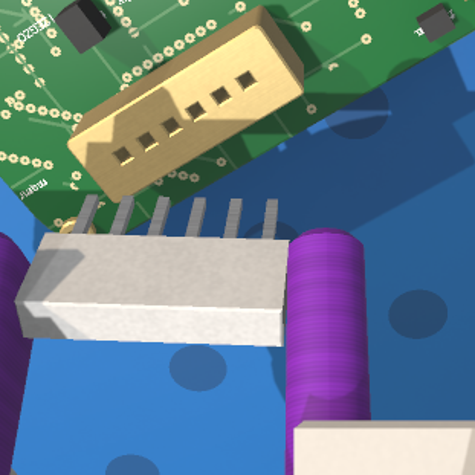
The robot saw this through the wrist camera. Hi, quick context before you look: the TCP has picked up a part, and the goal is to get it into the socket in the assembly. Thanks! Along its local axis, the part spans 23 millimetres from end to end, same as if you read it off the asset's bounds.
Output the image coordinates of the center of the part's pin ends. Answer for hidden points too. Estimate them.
[182, 201]

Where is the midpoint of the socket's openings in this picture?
[183, 119]

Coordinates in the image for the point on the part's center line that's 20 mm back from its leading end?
[155, 305]

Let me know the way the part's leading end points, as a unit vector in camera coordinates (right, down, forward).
[0.05, -0.52, 0.85]

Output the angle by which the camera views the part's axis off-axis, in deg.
40 degrees

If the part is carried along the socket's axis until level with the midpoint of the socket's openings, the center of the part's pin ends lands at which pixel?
[202, 126]

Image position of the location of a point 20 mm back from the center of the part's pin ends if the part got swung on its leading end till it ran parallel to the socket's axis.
[160, 283]

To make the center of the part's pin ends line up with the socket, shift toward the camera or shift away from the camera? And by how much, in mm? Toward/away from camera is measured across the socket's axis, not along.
Toward, 0.4 mm

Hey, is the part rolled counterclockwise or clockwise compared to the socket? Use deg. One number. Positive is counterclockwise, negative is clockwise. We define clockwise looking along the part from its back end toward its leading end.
-33

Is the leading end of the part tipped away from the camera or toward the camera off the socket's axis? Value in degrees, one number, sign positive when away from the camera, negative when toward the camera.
-10

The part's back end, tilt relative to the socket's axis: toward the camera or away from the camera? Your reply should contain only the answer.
Away

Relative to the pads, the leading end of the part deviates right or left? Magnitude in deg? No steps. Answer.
Right, 3 degrees
